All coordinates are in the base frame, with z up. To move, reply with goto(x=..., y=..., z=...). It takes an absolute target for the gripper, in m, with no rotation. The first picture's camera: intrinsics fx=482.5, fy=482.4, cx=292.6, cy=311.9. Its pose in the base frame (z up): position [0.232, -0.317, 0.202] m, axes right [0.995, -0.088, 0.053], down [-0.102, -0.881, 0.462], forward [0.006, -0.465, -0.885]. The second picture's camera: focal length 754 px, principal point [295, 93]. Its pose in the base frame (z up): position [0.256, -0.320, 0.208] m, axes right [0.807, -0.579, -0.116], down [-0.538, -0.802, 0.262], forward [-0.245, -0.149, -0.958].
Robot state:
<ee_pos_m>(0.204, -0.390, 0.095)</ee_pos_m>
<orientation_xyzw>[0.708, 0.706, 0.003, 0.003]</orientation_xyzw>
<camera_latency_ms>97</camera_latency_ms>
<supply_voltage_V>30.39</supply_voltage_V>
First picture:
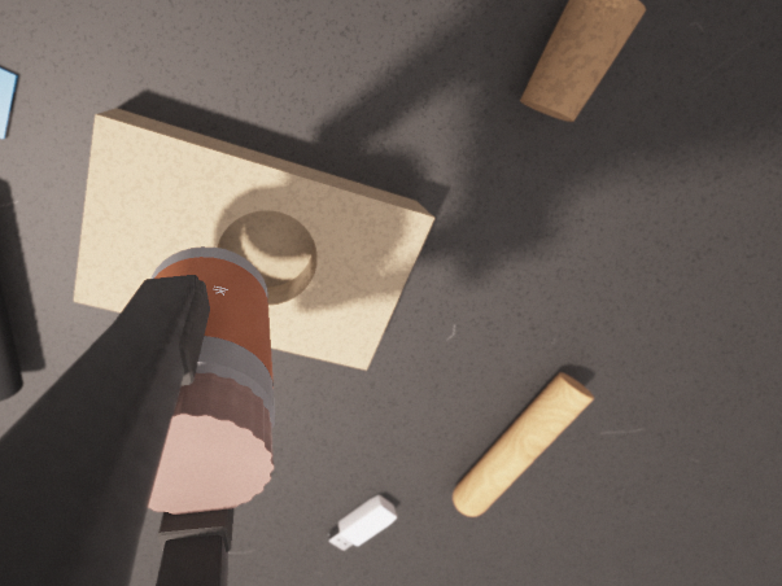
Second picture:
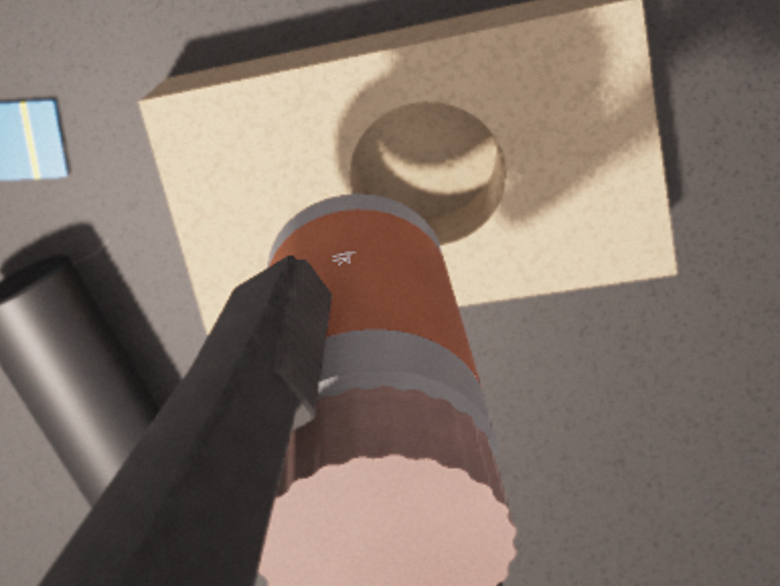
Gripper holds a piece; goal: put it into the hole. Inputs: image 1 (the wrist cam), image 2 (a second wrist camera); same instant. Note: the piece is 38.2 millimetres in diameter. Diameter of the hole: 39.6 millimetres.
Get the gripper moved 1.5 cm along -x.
goto(x=0.189, y=-0.390, z=0.095)

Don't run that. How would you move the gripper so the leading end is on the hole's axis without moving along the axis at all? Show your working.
Now at (0.204, -0.390, 0.095)
Move by (0.019, -0.003, 0.000)
x: 0.204 + 0.019 = 0.223
y: -0.390 - 0.003 = -0.393
z: 0.095 + 0.000 = 0.095
So: goto(x=0.223, y=-0.393, z=0.095)
